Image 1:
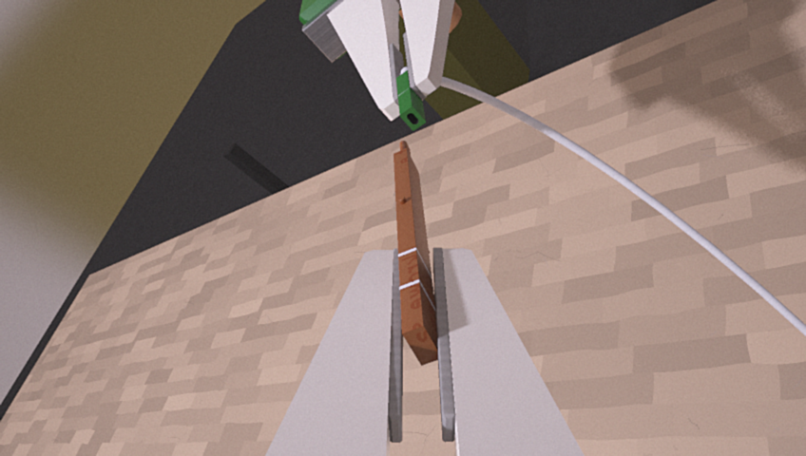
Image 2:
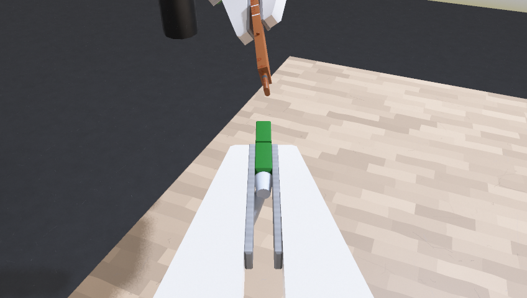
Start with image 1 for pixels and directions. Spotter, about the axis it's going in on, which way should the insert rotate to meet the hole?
Counterclockwise
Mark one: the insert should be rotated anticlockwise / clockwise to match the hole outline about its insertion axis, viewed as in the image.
anticlockwise
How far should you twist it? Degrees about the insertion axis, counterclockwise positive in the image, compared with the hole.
+14
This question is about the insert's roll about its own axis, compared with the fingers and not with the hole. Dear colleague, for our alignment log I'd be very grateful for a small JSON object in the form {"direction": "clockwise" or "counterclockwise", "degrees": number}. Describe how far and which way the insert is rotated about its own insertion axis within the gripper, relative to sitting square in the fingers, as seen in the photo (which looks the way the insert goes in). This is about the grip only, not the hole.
{"direction": "counterclockwise", "degrees": 22}
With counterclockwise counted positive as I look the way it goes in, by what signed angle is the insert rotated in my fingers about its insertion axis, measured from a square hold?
22°
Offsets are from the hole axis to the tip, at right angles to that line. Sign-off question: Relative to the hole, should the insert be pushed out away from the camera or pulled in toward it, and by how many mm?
Out away from the camera, 2.7 mm
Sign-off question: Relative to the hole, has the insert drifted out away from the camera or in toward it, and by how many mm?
In toward the camera, 2.7 mm
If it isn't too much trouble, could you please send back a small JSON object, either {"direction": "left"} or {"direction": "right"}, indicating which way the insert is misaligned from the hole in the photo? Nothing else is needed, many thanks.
{"direction": "left"}
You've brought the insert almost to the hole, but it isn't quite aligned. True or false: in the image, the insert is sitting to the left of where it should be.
True
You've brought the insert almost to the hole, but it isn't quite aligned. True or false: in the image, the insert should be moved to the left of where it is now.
False
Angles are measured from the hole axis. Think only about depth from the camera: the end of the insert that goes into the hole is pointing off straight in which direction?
Away from the camera
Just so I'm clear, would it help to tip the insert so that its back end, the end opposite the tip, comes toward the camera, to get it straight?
No
